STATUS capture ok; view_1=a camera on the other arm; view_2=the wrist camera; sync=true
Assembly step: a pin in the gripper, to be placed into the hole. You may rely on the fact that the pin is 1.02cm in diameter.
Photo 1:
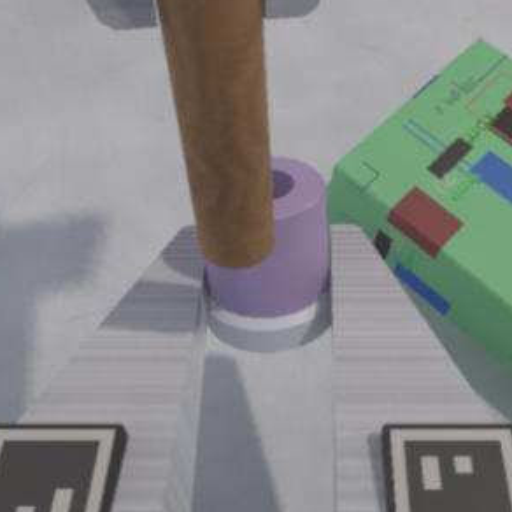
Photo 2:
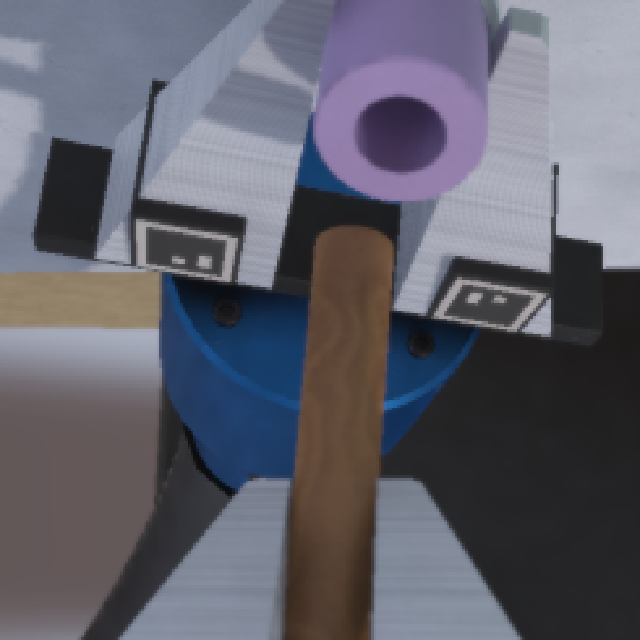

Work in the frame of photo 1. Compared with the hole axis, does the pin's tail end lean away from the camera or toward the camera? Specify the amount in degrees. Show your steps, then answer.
If it were straight, the pin would be seen about 57° from end-on
It's seen about 43° from end-on
Its tail end leans 57 - 43 = 14° toward the camera, so its tip points away from the camera
Answer: 14° toward
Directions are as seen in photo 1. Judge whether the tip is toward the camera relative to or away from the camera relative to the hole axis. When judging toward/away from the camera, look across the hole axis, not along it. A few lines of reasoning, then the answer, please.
Photo 1: tip at (237, 240), hole at (259, 185)
Photo 2: tip at (354, 247), hole at (400, 136)
Let g be the gap along the axis, d the offset away from photo 1's camera, and s the offset to the right in photo 1
s ≈ -4.1 mm
In photo 1 it looks -7.1 mm out along the axis: 0.88 g + 0.48 d + 0.01 s = -7.1
In photo 2 it looks 14.1 mm out along the axis: 0.62 g - 0.78 d + 0.04 s = 14.1
Solving: g = 1.4 mm, d = -17.2 mm
Answer: Toward
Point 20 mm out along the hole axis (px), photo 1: (247, 60)
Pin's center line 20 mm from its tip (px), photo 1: (223, 121)
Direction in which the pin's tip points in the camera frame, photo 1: [-0.01, 0.68, 0.74]
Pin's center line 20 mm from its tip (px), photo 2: (343, 388)
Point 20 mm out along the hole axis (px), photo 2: (392, 259)
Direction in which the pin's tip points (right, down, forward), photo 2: [0.05, -0.94, 0.32]
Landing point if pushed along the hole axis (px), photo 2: (355, 240)
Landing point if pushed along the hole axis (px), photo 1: (238, 249)
